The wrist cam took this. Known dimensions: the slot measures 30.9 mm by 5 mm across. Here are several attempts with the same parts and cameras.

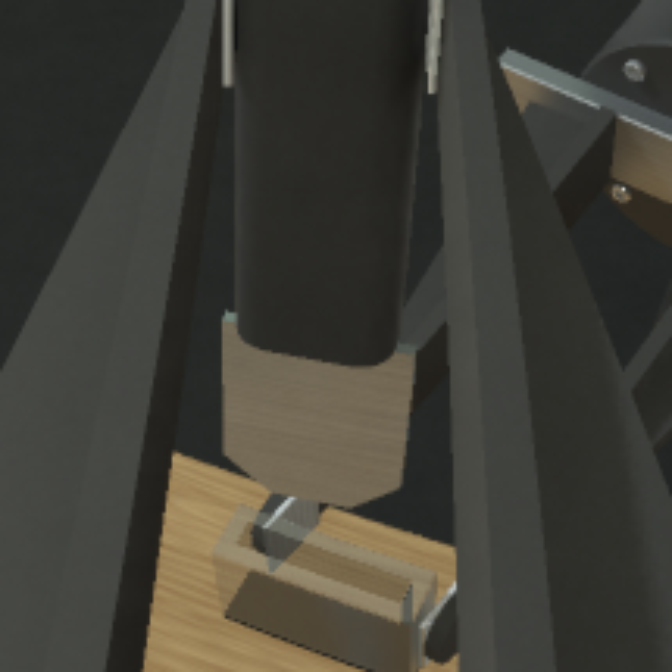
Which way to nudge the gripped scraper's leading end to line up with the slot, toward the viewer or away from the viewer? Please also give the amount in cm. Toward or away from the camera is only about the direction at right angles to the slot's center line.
Away, 0.20 cm
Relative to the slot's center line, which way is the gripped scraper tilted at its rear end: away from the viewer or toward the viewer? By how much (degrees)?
Away, 6 degrees
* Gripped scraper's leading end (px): (310, 498)
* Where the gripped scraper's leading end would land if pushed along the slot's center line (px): (317, 573)

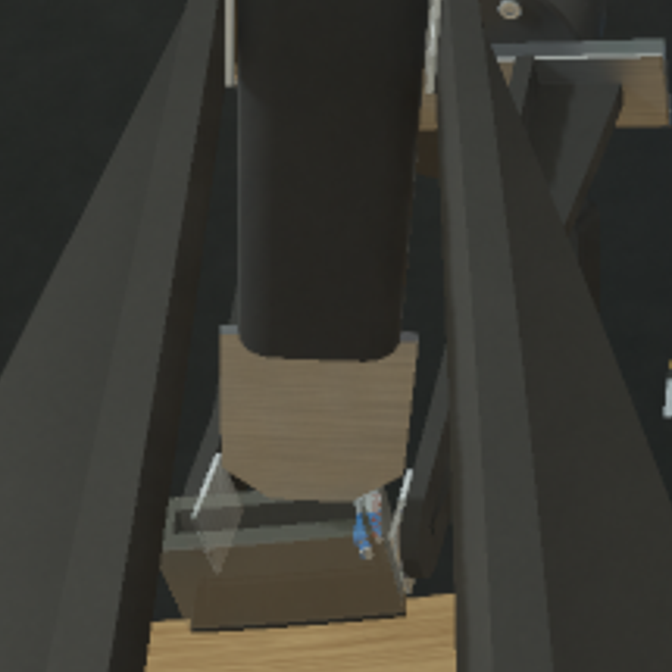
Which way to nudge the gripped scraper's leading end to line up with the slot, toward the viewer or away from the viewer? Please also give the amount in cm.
Away, 0.42 cm
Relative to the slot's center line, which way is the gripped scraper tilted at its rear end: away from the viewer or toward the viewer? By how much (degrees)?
Toward, 4 degrees
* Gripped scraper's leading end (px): (310, 498)
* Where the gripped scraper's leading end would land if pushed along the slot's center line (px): (317, 518)

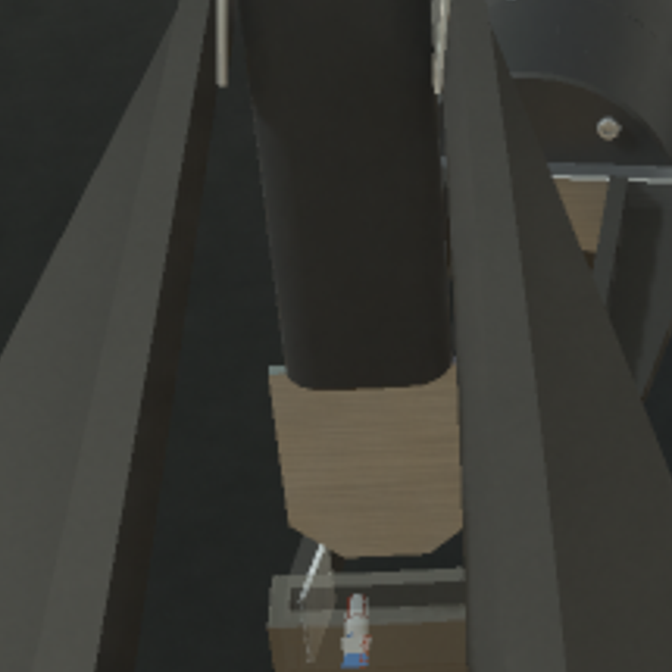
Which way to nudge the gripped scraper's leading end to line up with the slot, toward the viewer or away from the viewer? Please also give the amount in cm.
Away, 0.01 cm
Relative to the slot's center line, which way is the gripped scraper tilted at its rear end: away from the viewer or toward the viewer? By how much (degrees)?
0 degrees
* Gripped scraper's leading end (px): (386, 553)
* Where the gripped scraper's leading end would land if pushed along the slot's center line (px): (390, 596)

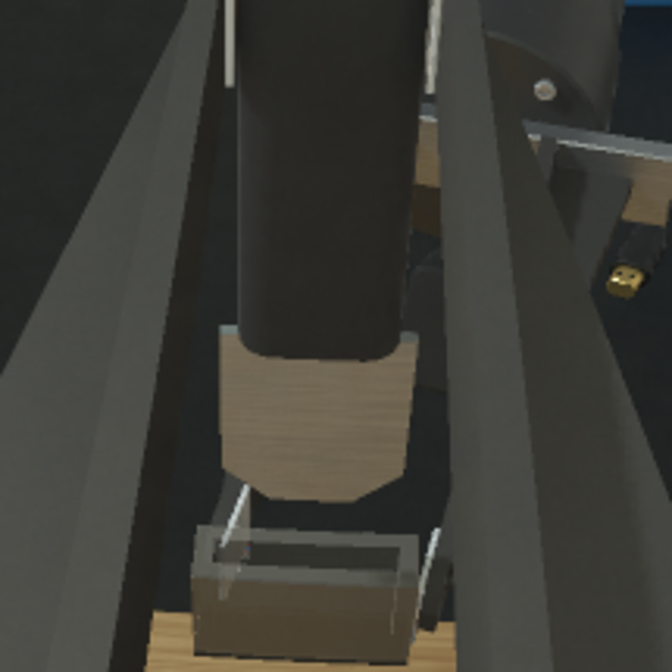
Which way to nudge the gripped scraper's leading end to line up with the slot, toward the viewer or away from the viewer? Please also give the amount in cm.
Away, 0.14 cm
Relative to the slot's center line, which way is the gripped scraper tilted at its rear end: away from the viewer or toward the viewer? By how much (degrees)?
0 degrees
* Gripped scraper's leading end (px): (310, 498)
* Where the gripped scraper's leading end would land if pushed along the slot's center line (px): (307, 562)

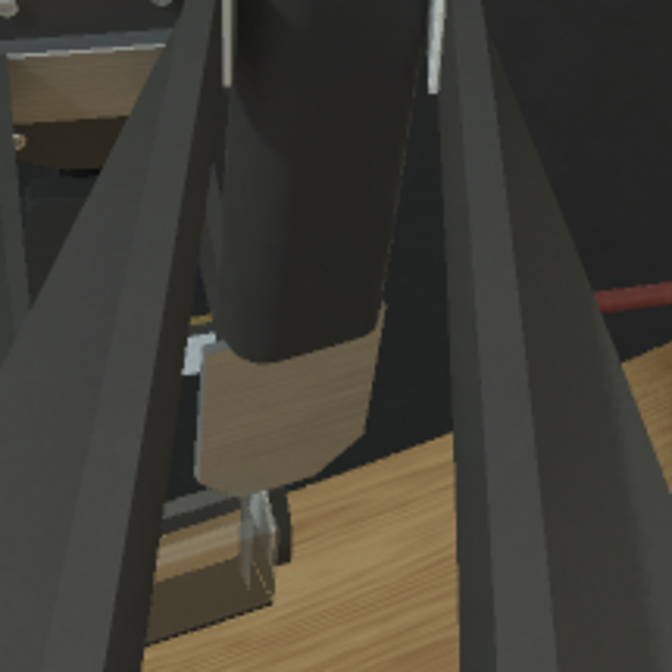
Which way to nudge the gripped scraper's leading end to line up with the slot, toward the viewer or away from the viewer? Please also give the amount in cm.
Toward, 0.73 cm
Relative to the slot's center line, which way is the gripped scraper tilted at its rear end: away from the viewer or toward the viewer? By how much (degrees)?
Away, 2 degrees
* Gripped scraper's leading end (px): (276, 484)
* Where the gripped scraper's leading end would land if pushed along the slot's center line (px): (275, 501)

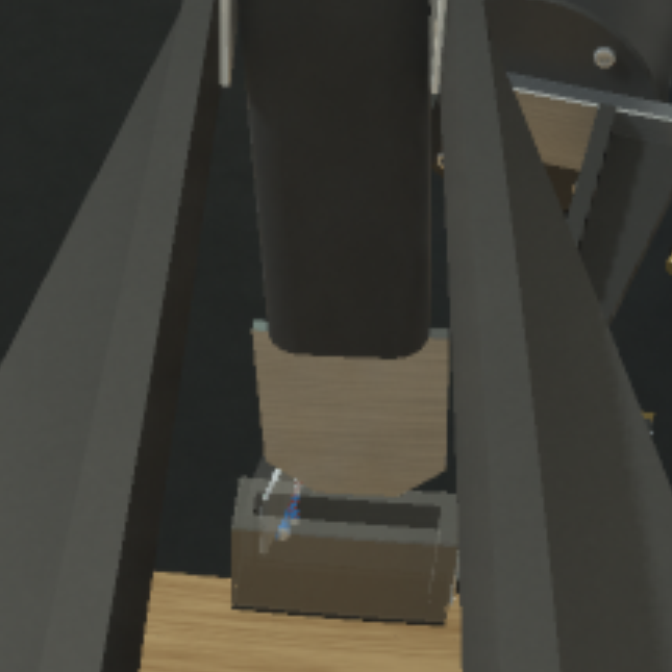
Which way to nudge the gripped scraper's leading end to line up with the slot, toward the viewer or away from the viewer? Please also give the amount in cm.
Away, 0.54 cm
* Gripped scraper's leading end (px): (356, 492)
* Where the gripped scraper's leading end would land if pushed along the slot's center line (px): (353, 537)

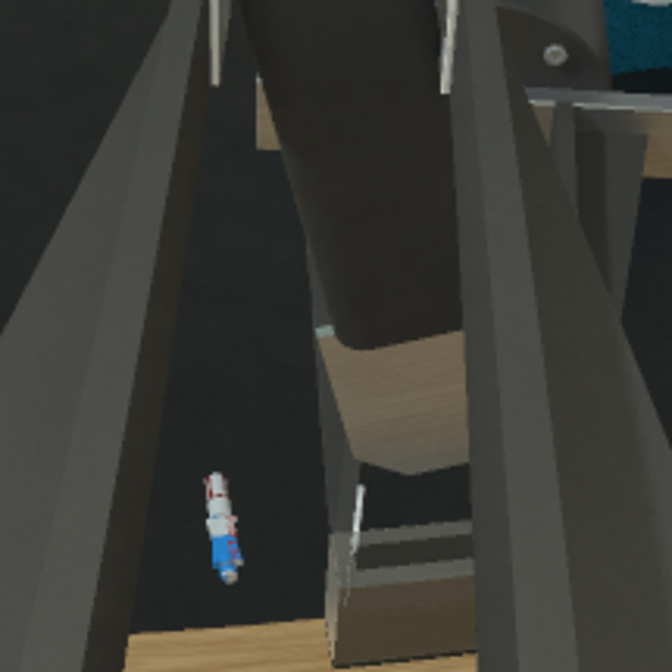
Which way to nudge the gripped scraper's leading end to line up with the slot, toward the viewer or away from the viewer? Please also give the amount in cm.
Toward, 0.75 cm
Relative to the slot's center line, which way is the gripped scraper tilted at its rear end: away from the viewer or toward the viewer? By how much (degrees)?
Toward, 6 degrees
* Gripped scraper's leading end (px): (448, 464)
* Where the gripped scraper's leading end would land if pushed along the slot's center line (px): (441, 511)

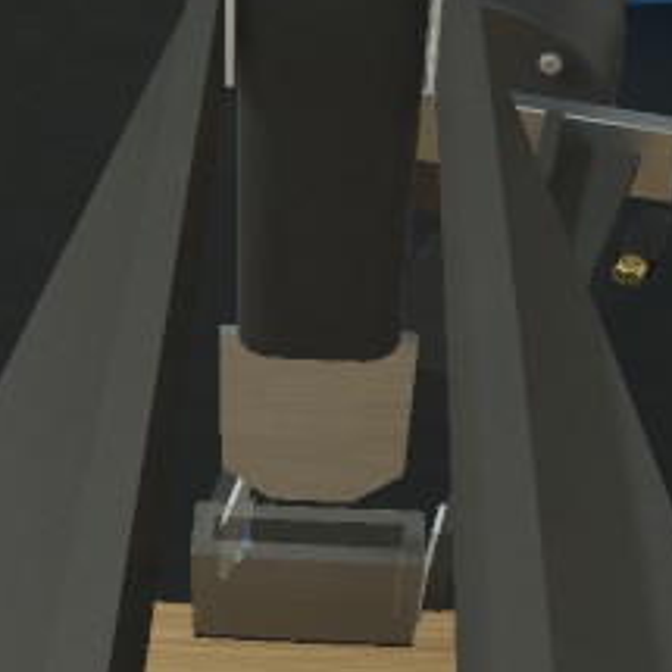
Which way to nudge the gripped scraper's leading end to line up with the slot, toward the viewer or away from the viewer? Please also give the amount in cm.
0.00 cm
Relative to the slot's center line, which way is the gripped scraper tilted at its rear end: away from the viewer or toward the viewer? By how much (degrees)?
0 degrees
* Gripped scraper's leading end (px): (310, 498)
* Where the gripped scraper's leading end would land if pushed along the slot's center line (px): (309, 532)
